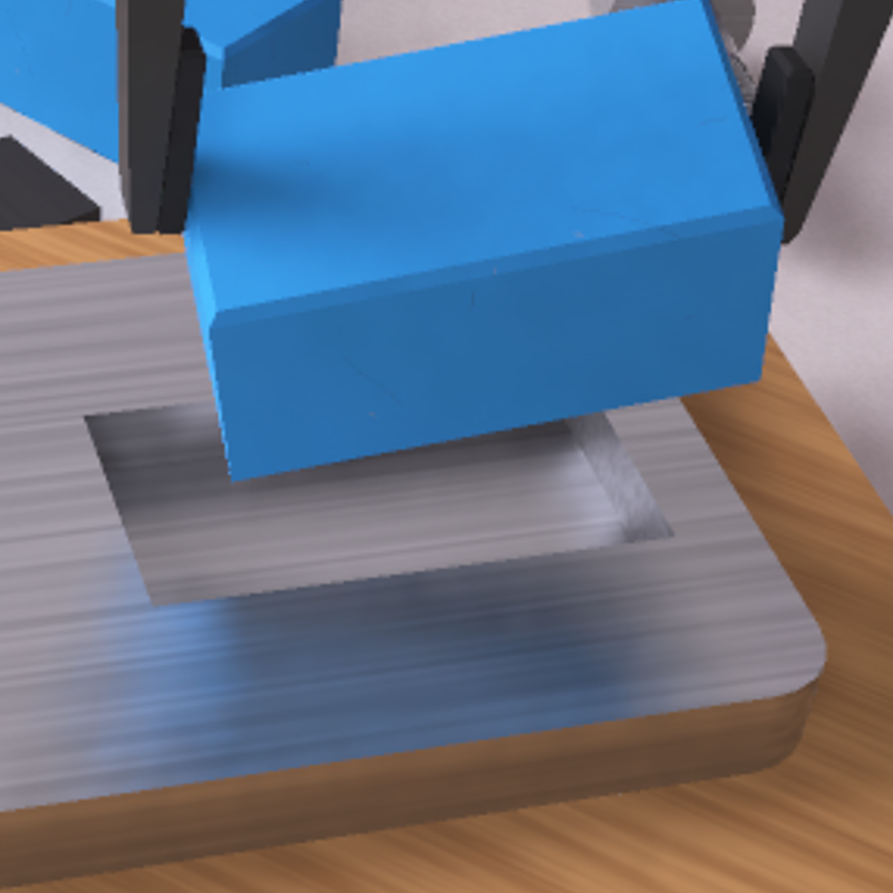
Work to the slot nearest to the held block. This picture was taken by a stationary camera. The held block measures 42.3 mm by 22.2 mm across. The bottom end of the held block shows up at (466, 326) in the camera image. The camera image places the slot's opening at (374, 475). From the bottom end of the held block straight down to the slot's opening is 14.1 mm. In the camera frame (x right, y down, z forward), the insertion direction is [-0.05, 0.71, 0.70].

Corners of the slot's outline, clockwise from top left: (83, 415), (572, 357), (676, 536), (152, 607)
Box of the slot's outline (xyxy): [83, 357, 676, 607]
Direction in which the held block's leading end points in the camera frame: [0.11, 0.48, 0.87]
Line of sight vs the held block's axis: 36 deg
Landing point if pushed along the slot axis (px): (444, 461)
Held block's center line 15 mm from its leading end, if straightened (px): (491, 169)
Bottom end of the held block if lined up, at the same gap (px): (393, 340)
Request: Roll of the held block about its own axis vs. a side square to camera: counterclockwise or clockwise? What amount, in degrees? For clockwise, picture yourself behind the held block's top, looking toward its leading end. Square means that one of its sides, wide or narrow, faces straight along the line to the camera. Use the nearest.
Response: 11 deg counterclockwise
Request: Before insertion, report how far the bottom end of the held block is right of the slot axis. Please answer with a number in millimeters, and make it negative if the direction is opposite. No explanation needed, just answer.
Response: 5.7
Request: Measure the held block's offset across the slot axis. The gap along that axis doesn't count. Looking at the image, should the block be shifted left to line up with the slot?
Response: Yes
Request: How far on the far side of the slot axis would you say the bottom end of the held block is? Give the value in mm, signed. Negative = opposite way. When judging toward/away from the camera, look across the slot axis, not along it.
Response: 3.2
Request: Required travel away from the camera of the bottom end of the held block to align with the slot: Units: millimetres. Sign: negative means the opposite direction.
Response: -3.2
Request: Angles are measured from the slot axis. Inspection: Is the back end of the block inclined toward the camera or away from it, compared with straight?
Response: The back end is inclined 18° toward the camera.
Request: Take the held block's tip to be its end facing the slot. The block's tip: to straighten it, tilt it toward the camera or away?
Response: Toward, by 18°.
